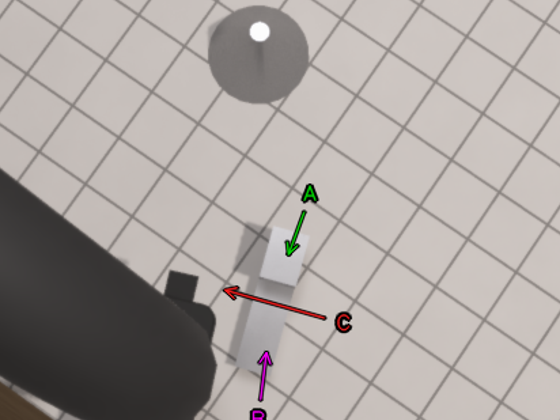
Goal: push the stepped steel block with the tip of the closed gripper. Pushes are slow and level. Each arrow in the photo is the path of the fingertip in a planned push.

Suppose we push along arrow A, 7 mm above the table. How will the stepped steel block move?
It slides along with almost no turn.
